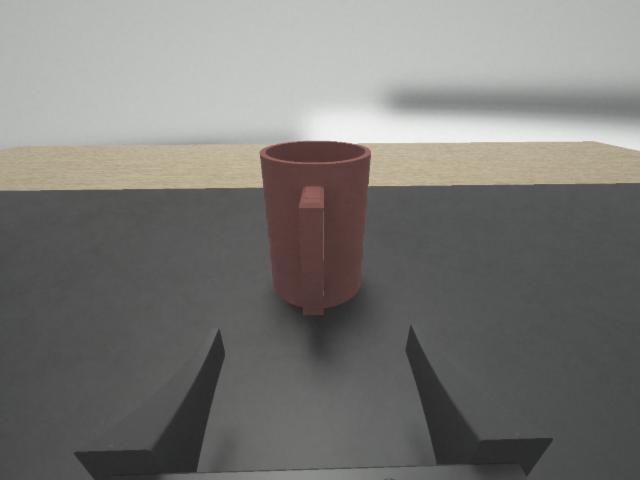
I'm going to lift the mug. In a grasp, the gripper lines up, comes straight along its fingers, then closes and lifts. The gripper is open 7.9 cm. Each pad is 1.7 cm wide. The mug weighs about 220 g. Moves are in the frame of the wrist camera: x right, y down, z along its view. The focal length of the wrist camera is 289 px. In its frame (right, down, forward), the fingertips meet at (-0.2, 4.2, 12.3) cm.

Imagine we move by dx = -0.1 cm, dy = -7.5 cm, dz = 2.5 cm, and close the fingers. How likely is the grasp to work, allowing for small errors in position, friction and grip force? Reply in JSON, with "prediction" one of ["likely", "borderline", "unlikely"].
{"prediction": "borderline"}

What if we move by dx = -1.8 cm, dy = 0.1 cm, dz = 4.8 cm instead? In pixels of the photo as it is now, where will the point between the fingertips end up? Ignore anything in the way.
(287, 312)

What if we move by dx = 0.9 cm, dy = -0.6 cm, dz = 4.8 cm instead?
(331, 300)

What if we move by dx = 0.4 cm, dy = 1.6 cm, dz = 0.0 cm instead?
(324, 377)

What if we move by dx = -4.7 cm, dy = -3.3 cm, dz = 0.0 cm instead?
(206, 261)

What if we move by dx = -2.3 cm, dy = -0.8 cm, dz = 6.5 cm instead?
(282, 292)

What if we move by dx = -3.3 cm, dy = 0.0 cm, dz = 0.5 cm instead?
(240, 335)
